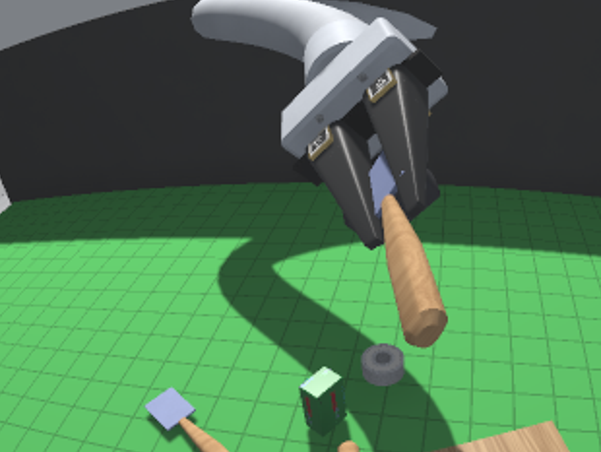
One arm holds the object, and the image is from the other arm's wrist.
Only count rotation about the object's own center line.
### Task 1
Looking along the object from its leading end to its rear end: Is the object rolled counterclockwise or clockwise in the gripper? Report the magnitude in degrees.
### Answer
Counterclockwise, 16°
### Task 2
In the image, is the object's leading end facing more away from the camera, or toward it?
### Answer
Toward
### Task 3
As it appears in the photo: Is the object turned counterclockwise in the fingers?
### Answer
Yes
